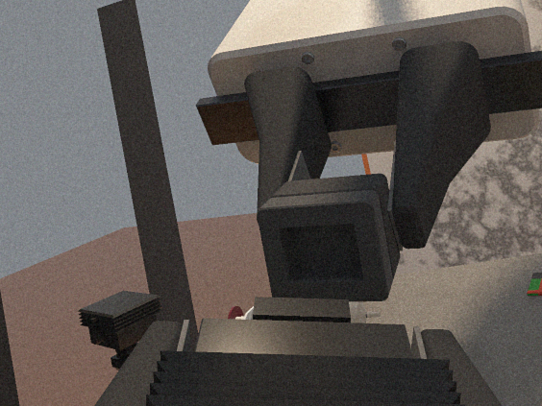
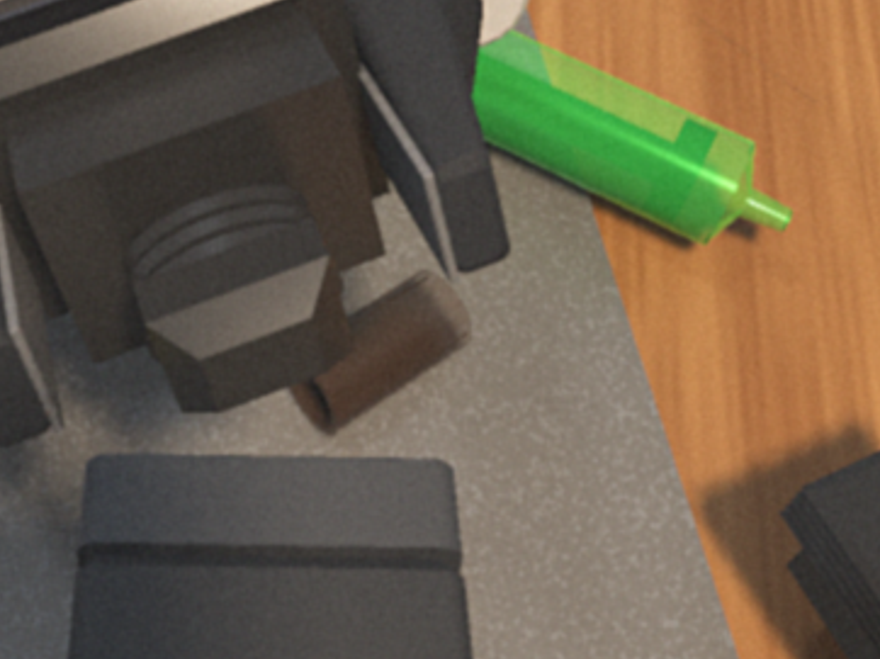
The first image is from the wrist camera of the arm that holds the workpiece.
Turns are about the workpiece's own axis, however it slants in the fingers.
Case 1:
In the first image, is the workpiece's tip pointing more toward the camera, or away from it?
Away

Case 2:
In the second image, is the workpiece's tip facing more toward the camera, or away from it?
Toward

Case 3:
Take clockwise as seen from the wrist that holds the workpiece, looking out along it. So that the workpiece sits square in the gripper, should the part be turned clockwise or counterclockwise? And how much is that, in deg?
0 deg
